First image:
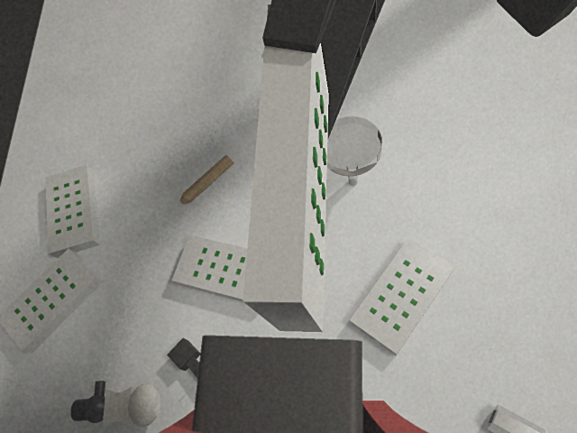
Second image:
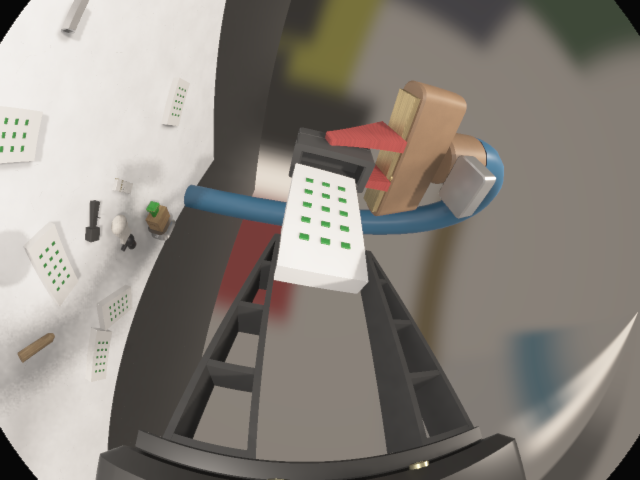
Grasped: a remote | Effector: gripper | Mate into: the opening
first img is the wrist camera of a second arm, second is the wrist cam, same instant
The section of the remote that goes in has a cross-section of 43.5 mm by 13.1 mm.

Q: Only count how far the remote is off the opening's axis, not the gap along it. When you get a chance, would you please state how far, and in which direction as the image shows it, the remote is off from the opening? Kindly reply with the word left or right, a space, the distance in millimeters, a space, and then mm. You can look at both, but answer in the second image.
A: left 6.0 mm

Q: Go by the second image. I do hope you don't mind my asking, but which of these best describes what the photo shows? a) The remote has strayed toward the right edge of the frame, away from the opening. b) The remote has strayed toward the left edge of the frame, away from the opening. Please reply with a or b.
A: b

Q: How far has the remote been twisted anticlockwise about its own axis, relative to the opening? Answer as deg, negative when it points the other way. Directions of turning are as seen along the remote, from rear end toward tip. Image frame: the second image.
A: -2

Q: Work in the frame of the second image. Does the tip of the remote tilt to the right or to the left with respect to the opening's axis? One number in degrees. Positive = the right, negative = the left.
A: 0

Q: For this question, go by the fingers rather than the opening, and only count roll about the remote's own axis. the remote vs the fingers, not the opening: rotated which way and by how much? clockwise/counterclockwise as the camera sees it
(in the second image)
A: clockwise, 2°

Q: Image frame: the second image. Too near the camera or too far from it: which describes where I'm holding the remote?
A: Too far from it.

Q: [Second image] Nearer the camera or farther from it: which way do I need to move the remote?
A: Nearer the camera.
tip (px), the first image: [288, 319]
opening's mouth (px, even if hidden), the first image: [297, 354]
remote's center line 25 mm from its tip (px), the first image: [293, 228]
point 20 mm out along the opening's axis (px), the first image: [301, 273]
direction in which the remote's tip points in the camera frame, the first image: [-0.05, 0.93, -0.36]
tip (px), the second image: [323, 178]
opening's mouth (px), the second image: [331, 169]
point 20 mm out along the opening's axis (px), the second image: [331, 184]
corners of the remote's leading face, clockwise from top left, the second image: [295, 163], [354, 179], [347, 192], [291, 178]
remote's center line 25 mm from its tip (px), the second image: [322, 200]
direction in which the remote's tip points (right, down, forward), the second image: [0.02, -0.74, 0.67]
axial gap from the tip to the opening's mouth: 9.2 mm
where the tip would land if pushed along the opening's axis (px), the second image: [323, 171]
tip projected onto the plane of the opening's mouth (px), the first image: [287, 356]

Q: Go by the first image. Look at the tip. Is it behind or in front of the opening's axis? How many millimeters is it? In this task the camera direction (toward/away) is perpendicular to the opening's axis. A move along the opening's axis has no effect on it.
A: 5.7 mm behind

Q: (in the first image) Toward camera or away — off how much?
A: 5.7 mm away from the camera.

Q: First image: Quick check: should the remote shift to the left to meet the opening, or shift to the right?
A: It should shift to the right.

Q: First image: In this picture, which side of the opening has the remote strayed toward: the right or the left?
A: It has strayed toward the left.
